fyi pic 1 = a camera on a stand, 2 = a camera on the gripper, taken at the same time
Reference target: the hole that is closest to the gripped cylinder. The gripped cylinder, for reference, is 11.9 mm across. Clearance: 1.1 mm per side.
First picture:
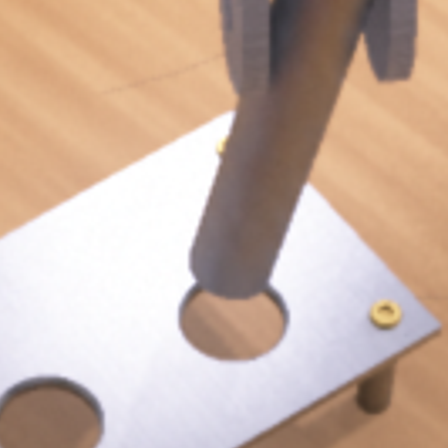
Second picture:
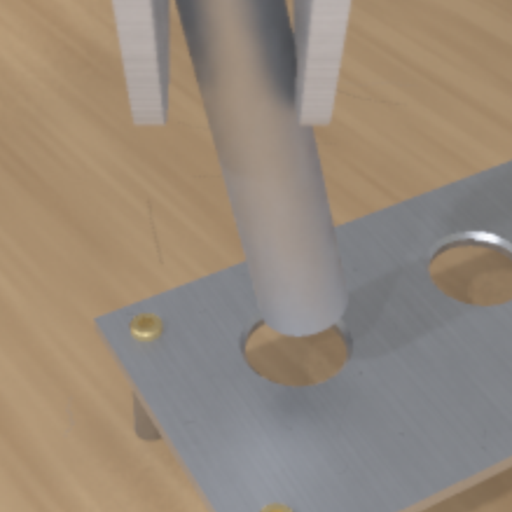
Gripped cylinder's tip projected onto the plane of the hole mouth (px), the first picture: (226, 307)
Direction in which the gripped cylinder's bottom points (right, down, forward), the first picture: [-0.14, 0.61, 0.78]
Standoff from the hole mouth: 0.0095 m
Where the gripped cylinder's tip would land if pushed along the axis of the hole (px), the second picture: (301, 351)
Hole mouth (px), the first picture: (232, 316)
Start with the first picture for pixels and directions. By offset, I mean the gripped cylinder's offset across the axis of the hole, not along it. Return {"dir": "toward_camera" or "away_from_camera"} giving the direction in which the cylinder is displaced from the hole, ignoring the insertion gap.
{"dir": "away_from_camera"}
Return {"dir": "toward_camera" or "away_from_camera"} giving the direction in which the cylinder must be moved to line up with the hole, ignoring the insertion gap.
{"dir": "toward_camera"}
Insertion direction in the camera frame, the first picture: [0.05, 0.57, 0.82]
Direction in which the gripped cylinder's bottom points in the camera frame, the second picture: [0.19, 0.78, 0.60]
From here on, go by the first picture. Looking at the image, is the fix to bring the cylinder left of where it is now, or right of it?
The fix is to bring it right.
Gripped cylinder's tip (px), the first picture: (229, 266)
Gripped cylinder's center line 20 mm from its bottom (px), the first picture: (263, 167)
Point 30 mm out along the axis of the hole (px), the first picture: (242, 181)
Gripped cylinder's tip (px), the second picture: (303, 301)
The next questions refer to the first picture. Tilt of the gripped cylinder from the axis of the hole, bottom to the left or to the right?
Left
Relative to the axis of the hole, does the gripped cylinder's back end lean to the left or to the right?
Right
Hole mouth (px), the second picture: (296, 342)
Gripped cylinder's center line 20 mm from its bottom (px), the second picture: (277, 191)
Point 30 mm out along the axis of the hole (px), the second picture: (302, 173)
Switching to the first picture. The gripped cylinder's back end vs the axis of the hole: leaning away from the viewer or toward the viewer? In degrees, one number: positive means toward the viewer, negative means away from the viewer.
-5
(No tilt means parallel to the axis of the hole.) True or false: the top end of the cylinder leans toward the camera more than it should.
False
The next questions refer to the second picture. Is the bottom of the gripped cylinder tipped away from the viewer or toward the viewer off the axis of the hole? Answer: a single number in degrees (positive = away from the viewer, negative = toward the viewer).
4
